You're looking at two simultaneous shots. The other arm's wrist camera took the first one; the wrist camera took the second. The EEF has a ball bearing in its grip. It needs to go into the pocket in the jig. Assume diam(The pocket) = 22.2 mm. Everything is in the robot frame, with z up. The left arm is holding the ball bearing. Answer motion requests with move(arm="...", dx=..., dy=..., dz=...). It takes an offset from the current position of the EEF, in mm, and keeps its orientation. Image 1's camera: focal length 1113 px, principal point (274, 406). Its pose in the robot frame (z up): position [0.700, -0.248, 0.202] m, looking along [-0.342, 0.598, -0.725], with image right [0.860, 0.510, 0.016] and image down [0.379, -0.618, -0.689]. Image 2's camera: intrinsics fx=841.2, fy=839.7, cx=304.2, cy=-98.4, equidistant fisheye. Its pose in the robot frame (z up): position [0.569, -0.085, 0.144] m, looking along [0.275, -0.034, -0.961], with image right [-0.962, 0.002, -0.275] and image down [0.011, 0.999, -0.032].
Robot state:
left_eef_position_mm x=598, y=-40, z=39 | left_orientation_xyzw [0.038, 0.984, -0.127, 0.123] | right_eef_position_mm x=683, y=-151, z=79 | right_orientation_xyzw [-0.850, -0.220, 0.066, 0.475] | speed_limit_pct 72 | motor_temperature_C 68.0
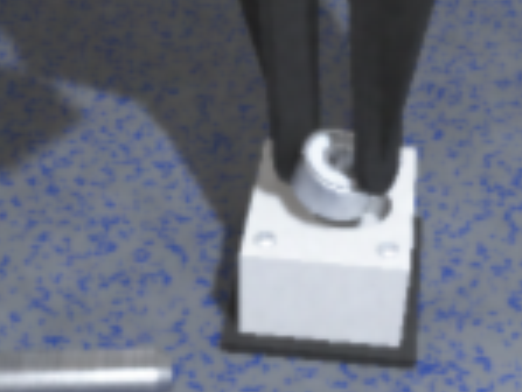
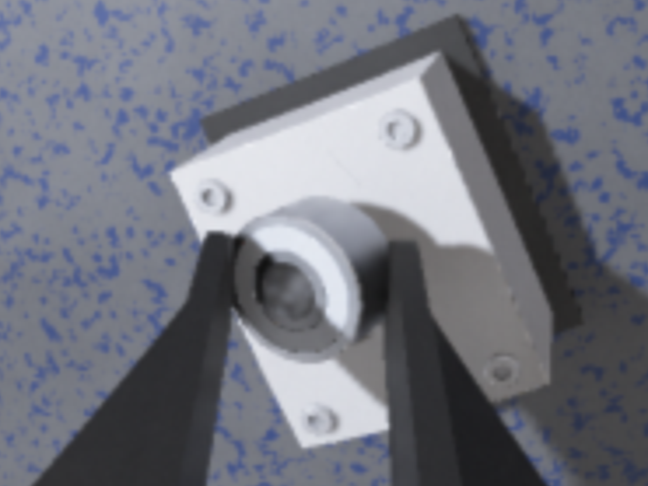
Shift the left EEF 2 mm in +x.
move(arm="left", dx=2, dy=0, dz=0)
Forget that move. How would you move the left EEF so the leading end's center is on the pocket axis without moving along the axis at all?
move(arm="left", dx=2, dy=6, dz=0)
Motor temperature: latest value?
68.0 C
